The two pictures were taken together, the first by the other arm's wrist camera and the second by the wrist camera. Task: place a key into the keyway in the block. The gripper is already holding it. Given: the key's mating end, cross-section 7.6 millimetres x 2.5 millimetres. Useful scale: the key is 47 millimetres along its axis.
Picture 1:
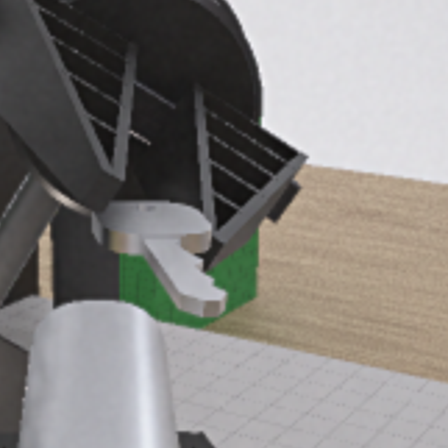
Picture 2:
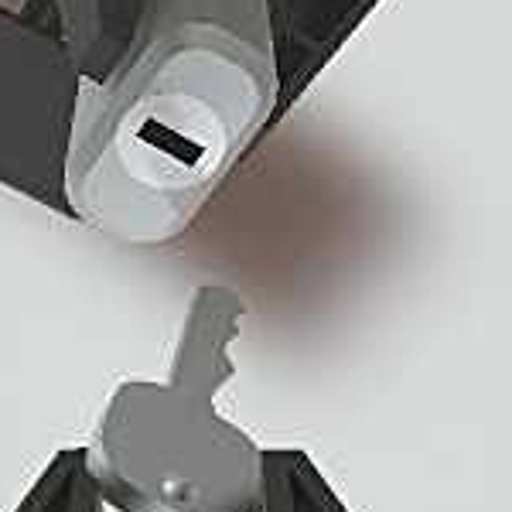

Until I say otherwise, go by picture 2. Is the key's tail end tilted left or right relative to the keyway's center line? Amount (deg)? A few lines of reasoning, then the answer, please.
Tip at [224, 296]
30 mm back along its center line: [190, 426]
If it were straight, that would be at [230, 452]
The difference has a component of 39.8 px left
At about 9.15 px/mm, that's 39.8 / 9.15 = 4.3 mm
Its tail end leans asin(4.3 / 30) = 8° that way, so its tip points right
Final answer: Left, 8 degrees
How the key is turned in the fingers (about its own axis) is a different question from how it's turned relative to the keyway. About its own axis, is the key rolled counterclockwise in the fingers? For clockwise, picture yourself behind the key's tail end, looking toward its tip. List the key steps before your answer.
Across its tip, its midline runs from [216, 292] to [232, 301]
Square in the fingers, that would run from [215, 296] to [233, 297]
So it's rolled about 29° clockwise
Final answer: No
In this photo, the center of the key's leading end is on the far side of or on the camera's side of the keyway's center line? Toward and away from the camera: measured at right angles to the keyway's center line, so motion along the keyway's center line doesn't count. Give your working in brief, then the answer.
Picture 2: tip at [224, 296], keyway at [170, 142]
Picture 1: tip at [211, 308], keyway at [98, 409]
Let g be the gap along the axis, d the offset away from picture 2's camera, and s the offset to the right in picture 2
s ≈ 6.6 mm
In picture 2 it looks 19.5 mm out along the axis: 0.47 g + 0.88 d - 0.04 s = 19.5
In picture 1 it looks 15.7 mm across the axis (right is positive): 0.55 d + 0.83 s = 15.7
Solving: g = 7.3 mm, d = 18.6 mm
Final answer: Far side
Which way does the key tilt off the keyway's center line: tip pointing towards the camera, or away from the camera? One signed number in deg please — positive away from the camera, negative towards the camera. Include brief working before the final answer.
If it were straight, the key would be seen about 35° from end-on
It's seen about 29° from end-on
Its tail end leans 35 - 29 = 6° towards the camera, so its tip points away from the camera
Final answer: 6
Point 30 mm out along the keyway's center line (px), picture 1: [97, 321]
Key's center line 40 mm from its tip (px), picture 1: [147, 222]
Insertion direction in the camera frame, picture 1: [0.01, 0.45, -0.89]
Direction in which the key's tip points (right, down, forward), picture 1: [0.19, 0.44, -0.88]
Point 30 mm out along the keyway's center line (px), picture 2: [167, 275]
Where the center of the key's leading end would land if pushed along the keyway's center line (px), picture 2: [223, 266]
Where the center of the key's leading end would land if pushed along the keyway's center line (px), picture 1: [216, 329]
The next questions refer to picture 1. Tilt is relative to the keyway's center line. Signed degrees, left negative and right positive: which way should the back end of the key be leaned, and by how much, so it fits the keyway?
+10°
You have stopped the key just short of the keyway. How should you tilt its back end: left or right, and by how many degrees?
Right, 10°
